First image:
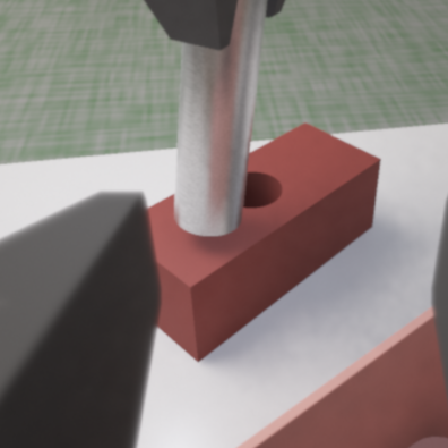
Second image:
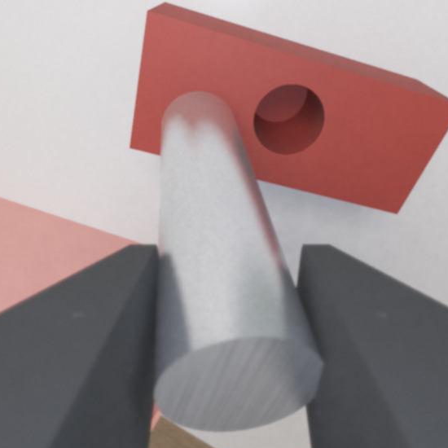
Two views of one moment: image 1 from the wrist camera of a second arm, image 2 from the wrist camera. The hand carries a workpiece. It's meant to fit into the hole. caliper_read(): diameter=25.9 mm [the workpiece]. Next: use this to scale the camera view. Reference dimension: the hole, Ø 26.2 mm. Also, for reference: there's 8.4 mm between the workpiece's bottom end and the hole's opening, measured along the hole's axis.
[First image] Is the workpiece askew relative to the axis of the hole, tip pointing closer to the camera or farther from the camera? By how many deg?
4 degrees closer
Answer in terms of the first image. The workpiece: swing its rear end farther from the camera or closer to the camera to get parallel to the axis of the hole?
Closer
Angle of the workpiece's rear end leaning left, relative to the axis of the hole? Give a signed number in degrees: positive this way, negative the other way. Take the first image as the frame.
-7
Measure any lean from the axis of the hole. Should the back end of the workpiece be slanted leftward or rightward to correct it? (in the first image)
It should be slanted leftward.
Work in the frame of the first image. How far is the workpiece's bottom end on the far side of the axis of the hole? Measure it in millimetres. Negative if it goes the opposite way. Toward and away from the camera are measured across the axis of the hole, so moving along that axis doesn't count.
-27
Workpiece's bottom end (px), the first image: (208, 215)
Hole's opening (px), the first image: (252, 189)
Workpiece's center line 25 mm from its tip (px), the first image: (212, 159)
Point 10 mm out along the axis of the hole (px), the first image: (251, 170)
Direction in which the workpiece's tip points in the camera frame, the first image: [-0.14, 0.85, 0.50]
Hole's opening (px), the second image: (288, 121)
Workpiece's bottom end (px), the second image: (198, 128)
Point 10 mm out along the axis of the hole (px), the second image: (292, 130)
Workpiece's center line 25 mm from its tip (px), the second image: (204, 162)
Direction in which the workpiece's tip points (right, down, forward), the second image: [-0.13, -0.61, 0.78]
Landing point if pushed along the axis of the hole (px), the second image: (200, 121)
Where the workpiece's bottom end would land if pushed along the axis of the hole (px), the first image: (209, 232)
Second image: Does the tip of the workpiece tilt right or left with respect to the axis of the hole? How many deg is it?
7 degrees left
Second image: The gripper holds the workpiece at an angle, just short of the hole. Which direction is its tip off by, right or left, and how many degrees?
Left, 7 degrees
